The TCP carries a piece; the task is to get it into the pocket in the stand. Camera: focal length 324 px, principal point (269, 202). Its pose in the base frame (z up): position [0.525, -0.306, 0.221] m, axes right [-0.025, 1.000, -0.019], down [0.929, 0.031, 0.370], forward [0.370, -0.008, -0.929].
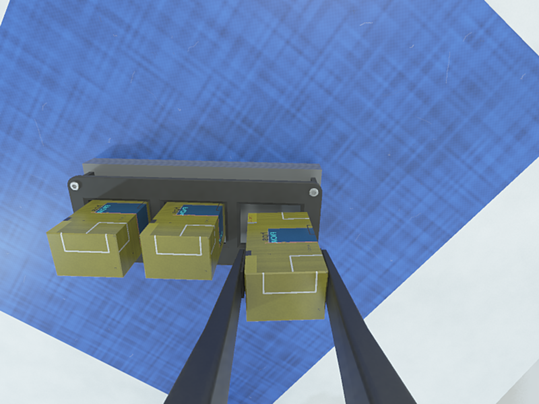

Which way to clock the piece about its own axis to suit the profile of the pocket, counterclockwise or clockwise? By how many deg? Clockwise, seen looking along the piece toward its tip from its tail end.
2 degrees clockwise
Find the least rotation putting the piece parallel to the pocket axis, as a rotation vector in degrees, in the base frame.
[3, 0, 0]
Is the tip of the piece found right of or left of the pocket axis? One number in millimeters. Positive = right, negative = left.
5
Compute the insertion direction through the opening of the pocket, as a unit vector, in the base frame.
[0.00, 0.00, -1.00]
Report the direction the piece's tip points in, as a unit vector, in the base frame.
[0.00, -0.06, -1.00]
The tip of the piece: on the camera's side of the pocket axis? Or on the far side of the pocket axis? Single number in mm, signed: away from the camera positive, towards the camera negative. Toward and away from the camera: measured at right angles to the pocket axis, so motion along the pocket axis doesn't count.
1
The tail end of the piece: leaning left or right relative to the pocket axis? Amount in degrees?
3 degrees right
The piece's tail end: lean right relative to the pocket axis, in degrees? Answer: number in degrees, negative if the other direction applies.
3
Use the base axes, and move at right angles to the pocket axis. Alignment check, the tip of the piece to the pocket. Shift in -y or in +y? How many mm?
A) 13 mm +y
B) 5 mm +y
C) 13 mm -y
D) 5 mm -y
D
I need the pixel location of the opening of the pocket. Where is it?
(269, 226)
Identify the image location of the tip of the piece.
(277, 231)
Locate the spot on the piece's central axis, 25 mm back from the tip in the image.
(280, 252)
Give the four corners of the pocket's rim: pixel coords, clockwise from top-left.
(239, 204), (301, 206), (298, 247), (240, 245)
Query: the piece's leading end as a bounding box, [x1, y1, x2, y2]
[249, 212, 305, 249]
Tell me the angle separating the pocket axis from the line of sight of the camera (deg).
26
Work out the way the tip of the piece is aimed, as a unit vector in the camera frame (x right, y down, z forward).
[-0.04, -0.37, 0.93]
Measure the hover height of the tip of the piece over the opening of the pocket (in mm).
5
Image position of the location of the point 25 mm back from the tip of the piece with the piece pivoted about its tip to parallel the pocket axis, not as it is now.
(277, 252)
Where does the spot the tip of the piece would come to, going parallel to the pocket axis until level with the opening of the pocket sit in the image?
(277, 228)
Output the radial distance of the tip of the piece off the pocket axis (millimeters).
5
